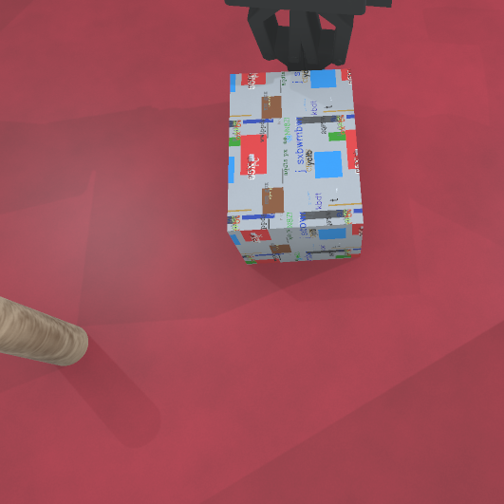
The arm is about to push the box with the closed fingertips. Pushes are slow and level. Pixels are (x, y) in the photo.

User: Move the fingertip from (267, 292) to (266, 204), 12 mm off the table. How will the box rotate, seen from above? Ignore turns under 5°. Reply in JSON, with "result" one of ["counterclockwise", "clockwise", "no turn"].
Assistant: {"result": "clockwise"}
